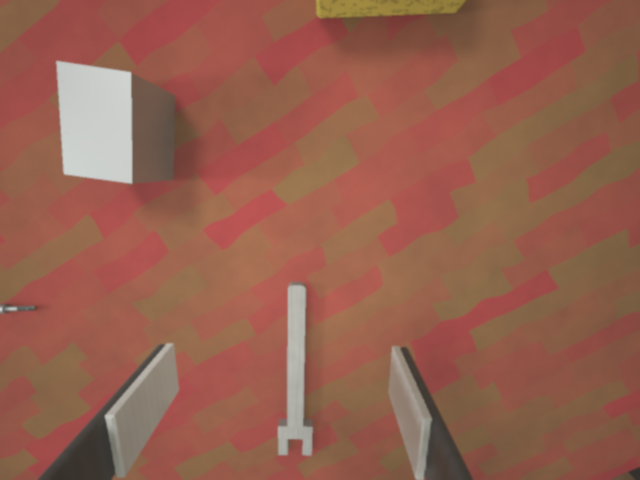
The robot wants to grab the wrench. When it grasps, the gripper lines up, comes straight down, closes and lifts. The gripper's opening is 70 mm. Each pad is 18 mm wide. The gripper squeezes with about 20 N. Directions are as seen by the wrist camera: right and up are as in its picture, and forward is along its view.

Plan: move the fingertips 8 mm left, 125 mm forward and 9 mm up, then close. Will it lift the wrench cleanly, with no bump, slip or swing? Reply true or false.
true

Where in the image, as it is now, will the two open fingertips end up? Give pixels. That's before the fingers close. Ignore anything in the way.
(247, 282) and (340, 284)

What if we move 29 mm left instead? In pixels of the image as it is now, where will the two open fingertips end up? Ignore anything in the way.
(89, 366) and (303, 369)

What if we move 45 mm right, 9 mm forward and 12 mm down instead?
(315, 388) and (507, 390)

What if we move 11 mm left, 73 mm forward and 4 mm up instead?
(219, 304) and (341, 306)

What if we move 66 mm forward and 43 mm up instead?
(235, 237) and (361, 239)

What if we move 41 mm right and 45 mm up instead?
(301, 228) and (512, 231)

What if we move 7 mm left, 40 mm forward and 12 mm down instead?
(203, 355) and (354, 357)

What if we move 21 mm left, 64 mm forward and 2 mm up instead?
(195, 313) and (324, 314)
